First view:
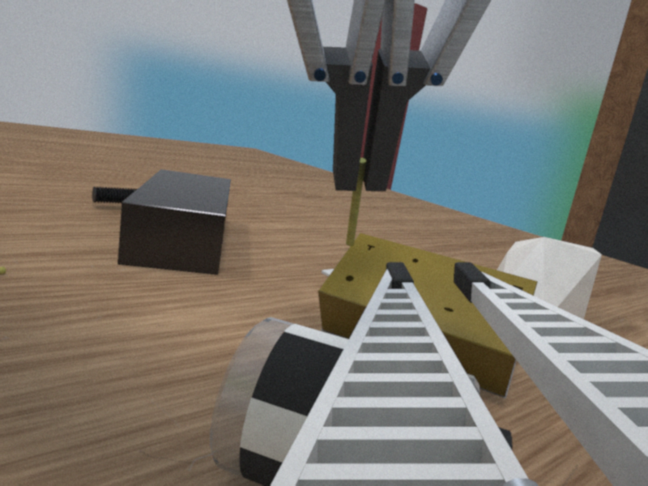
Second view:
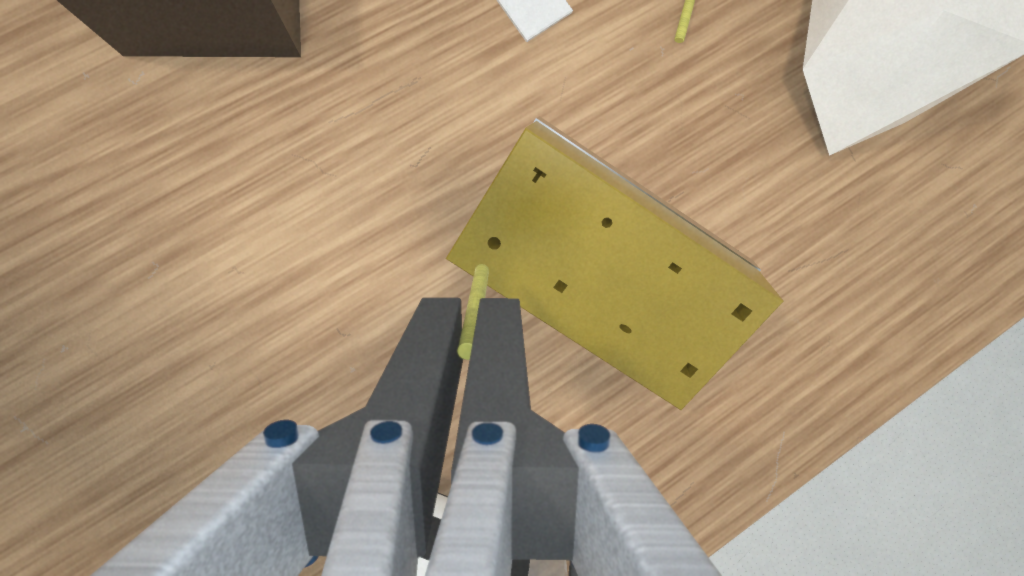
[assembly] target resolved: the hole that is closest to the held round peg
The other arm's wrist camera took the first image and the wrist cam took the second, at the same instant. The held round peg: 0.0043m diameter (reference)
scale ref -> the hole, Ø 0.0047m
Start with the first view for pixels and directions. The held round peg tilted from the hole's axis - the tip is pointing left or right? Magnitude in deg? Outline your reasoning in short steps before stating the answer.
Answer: Tip at (349, 243)
50 mm back along its center line: (361, 161)
If it were straight, that would be at (345, 159)
The difference has a component of 15.2 px right
At about 2.22 px/mm, that's 15.2 / 2.22 = 6.8 mm
Its rear end leans asin(6.8 / 50) = 8° that way, so its tip points left
Final answer: 8° left
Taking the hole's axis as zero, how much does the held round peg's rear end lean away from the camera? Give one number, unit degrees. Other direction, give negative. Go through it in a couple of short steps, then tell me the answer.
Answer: If it were straight, the held round peg would be seen about 49° from end-on
It's seen about 48° from end-on
Its rear end leans 49 - 48 = 1° towards the camera, so its tip points away from the camera
Final answer: -1
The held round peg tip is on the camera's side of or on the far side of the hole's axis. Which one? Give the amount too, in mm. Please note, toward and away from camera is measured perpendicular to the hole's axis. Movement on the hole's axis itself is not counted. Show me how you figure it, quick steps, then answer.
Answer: The first view: tip at (349, 243), hole at (349, 278)
The second view: tip at (482, 270), hole at (494, 243)
Let g be the gap along the axis, d the offset away from the first view's camera, and s the offset to the right in the first view
s ≈ 1.1 mm
In the first view it looks 17.8 mm out along the axis: 0.71 g + 0.7 d = 17.8
In the second view it looks 9.0 mm out along the axis: 0.33 g - 0.84 d - 0.44 s = 9.0
Solving: g = 26.1 mm, d = -1.0 mm
Final answer: 1.0 mm to the camera's side
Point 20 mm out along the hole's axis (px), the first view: (348, 251)
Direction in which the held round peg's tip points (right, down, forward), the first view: [-0.07, 0.75, 0.66]
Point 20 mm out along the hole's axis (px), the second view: (482, 260)
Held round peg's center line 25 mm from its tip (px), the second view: (475, 304)
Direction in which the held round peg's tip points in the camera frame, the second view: [0.02, -0.39, 0.92]
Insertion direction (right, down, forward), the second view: [0.15, -0.35, 0.92]
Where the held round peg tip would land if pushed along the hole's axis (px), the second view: (497, 246)
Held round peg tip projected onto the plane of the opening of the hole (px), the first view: (351, 279)
